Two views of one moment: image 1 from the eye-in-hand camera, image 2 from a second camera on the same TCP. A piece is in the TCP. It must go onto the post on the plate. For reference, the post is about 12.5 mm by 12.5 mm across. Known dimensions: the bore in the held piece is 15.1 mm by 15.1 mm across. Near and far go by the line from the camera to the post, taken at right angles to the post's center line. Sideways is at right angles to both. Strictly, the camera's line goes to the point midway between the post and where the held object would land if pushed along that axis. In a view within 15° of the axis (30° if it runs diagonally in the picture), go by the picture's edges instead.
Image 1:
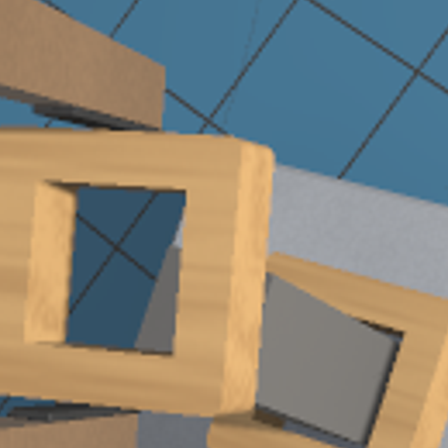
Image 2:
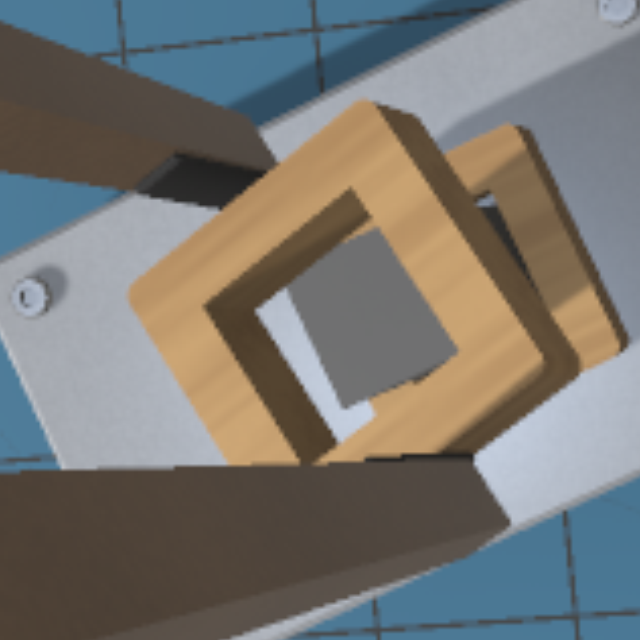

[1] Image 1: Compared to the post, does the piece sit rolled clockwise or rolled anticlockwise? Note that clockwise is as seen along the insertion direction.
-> Anticlockwise
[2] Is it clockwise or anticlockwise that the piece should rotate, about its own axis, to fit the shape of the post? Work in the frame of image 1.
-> Clockwise
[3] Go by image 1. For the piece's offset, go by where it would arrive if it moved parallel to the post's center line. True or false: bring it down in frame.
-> True
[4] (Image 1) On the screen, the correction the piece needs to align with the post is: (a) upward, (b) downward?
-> (b) downward
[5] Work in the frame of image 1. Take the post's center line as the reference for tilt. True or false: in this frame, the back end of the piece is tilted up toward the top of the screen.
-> False
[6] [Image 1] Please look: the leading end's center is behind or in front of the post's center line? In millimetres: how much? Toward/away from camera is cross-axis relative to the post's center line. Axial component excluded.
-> Behind, 2.0 mm
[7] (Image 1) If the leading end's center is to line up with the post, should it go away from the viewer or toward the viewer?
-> Toward
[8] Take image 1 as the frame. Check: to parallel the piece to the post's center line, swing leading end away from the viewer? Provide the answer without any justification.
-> No
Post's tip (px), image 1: (200, 317)
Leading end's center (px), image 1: (143, 270)
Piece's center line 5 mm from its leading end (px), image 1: (121, 268)
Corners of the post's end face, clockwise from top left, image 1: (169, 244), (274, 274), (234, 394), (129, 360)
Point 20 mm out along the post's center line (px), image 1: (104, 273)
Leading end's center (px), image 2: (376, 332)
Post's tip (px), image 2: (376, 310)
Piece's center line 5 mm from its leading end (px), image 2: (350, 330)
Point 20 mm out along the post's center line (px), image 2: (316, 325)
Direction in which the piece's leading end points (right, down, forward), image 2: [0.35, 0.06, 0.93]
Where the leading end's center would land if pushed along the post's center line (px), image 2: (405, 323)
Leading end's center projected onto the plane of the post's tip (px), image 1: (192, 294)
